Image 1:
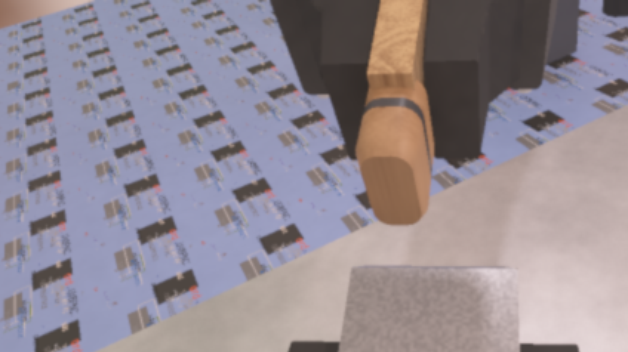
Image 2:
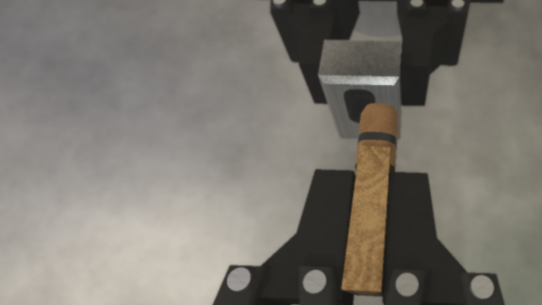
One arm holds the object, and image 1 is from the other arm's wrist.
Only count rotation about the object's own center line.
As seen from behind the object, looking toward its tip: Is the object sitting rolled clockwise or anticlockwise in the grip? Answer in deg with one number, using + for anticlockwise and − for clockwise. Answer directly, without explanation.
-1
